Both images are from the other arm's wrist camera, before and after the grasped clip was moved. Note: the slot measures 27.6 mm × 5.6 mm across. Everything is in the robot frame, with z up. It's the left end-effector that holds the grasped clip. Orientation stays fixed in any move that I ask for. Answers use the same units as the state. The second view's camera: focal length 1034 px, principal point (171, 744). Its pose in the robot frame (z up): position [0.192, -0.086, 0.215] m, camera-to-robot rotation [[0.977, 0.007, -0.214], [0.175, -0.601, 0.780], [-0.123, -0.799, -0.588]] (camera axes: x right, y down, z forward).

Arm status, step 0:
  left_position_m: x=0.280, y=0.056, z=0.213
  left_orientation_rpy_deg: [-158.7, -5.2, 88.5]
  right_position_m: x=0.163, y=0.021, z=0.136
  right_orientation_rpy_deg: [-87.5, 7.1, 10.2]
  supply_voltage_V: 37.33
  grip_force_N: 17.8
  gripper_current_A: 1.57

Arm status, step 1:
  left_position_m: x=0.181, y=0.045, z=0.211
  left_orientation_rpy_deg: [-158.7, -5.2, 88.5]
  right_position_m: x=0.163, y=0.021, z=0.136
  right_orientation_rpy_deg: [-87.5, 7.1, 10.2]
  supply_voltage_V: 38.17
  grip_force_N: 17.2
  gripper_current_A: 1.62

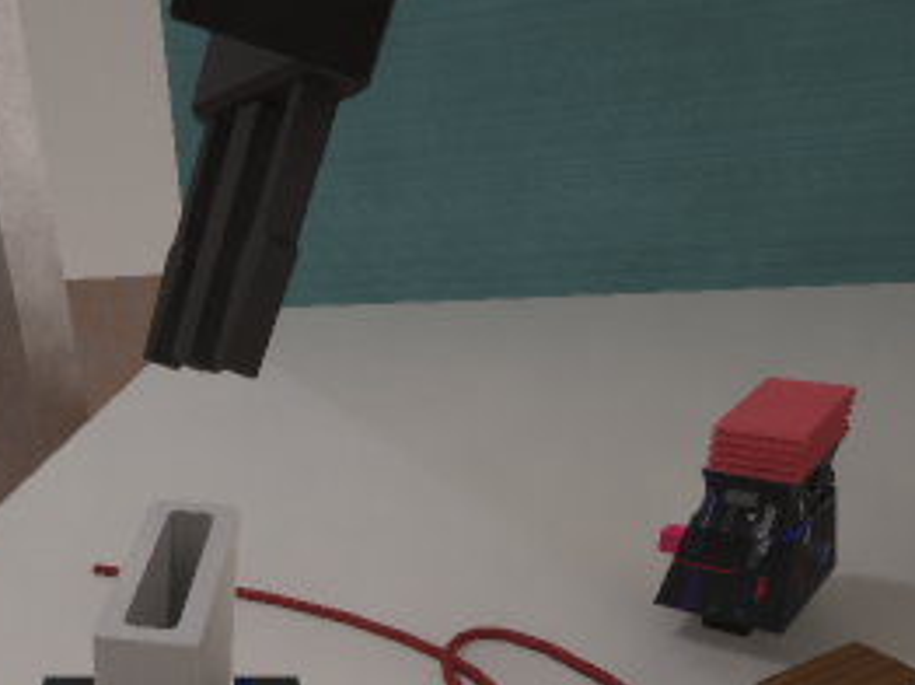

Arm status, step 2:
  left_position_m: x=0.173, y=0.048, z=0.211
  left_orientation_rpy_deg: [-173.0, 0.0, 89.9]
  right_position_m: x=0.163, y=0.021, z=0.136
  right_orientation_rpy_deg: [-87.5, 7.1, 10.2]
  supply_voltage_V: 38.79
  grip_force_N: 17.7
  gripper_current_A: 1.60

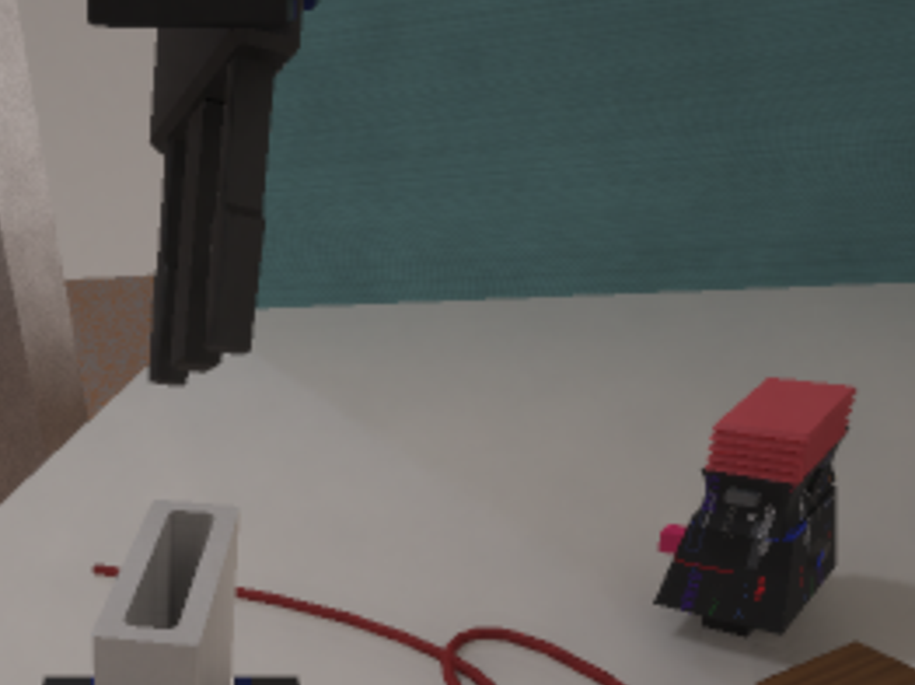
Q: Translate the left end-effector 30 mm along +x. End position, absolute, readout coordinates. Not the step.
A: x=0.203, y=0.048, z=0.211
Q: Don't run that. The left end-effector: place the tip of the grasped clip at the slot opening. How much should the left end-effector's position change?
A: x=-0.002, y=-0.017, z=-0.016
